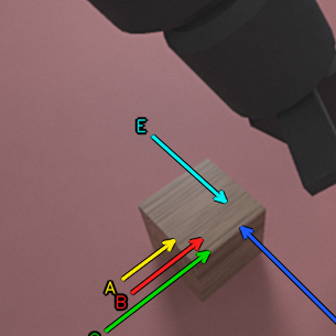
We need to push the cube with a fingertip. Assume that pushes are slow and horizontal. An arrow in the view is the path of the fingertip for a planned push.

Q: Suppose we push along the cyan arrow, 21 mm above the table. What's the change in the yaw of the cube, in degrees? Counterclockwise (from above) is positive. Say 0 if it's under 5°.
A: -23
